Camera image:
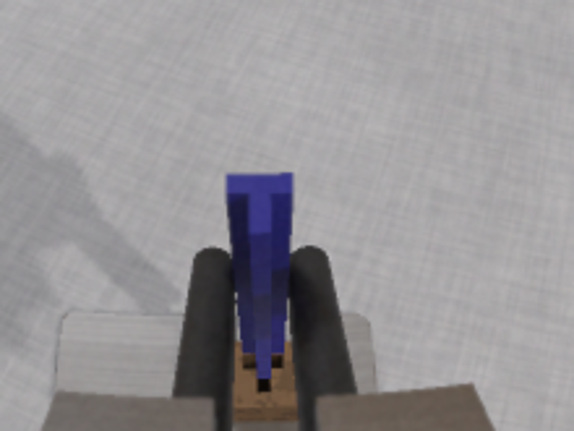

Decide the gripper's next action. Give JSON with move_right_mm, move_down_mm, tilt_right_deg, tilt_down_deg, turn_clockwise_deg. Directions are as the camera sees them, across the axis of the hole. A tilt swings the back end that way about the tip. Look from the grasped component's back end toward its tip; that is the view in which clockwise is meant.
{"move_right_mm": -0.1, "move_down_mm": -0.1, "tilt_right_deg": 0, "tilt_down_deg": 0, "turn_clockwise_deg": 0}

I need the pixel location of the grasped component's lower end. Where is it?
(263, 360)

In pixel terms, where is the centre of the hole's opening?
(263, 373)

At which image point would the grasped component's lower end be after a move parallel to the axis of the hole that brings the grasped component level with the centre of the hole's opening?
(263, 374)
